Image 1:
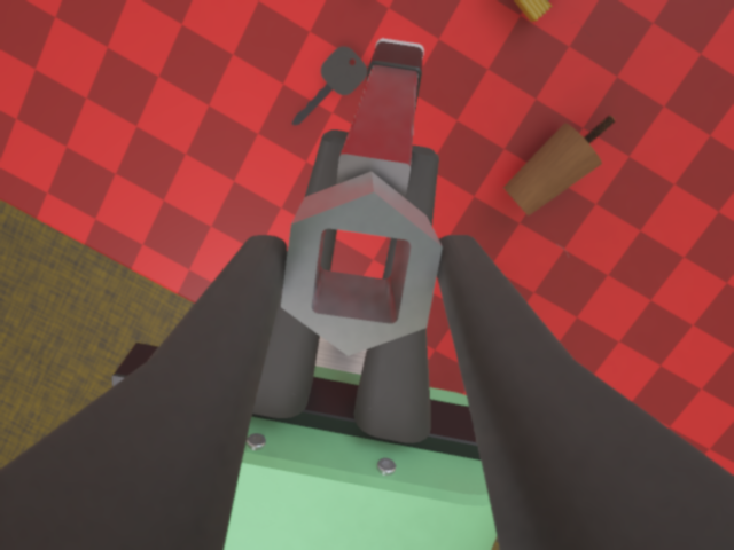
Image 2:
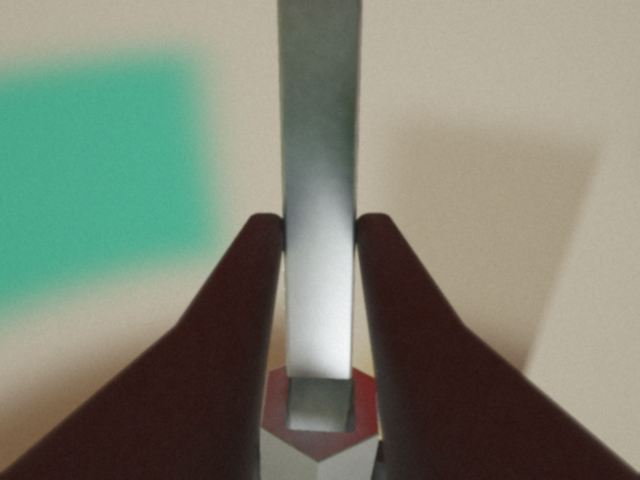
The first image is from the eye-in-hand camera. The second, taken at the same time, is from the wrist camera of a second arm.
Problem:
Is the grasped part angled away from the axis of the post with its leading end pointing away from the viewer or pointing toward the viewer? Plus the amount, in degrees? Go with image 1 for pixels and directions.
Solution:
Away, 15°
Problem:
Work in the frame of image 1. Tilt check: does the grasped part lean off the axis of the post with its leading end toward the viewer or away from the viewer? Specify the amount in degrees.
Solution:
Away, 15°
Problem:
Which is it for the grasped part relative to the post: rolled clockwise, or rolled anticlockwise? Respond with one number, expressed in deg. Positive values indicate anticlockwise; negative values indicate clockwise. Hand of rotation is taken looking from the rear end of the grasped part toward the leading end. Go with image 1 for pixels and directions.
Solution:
-1
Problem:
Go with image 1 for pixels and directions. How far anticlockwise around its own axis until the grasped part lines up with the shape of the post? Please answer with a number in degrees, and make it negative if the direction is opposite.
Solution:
1
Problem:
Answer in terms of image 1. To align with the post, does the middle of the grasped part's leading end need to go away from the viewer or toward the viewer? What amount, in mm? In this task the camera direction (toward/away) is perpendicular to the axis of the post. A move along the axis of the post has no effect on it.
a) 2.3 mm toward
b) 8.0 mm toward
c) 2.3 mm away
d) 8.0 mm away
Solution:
b
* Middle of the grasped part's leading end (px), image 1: [360, 240]
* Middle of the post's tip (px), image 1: [370, 191]
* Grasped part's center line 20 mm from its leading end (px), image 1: [360, 271]
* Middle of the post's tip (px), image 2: [320, 358]
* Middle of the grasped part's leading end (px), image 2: [321, 400]
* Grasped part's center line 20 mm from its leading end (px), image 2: [315, 458]
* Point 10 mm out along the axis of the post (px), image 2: [320, 398]
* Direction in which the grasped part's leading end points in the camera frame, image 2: [0.05, -0.79, -0.61]
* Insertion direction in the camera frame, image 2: [0.00, -0.92, -0.38]
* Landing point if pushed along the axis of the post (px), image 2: [321, 383]
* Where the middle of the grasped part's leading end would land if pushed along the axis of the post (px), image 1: [362, 230]
